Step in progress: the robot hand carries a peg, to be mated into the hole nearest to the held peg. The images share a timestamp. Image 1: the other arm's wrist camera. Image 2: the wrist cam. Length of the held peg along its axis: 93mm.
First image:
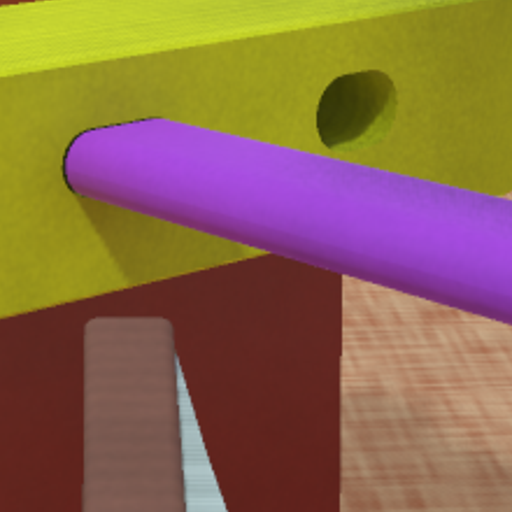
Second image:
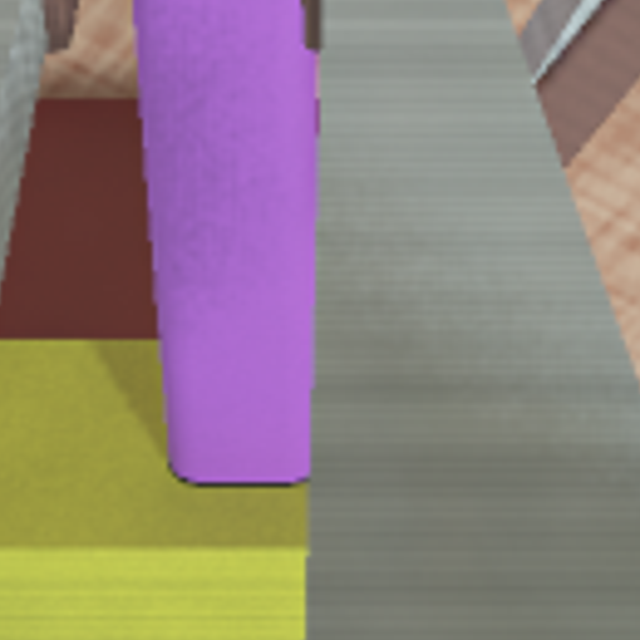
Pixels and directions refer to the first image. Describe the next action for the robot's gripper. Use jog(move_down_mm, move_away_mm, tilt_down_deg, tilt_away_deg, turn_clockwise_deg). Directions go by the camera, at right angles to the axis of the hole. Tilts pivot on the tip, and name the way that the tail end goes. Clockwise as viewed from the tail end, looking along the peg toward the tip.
jog(0.1, 0.1, 0, 0, 0)
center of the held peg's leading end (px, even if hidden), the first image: (122, 156)
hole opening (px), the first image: (121, 157)
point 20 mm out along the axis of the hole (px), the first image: (255, 193)
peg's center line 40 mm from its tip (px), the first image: (418, 235)
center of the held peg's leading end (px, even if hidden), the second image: (245, 454)
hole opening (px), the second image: (245, 454)
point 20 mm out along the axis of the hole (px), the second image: (237, 301)
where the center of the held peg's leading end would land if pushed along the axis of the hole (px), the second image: (246, 455)
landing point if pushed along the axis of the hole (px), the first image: (121, 156)
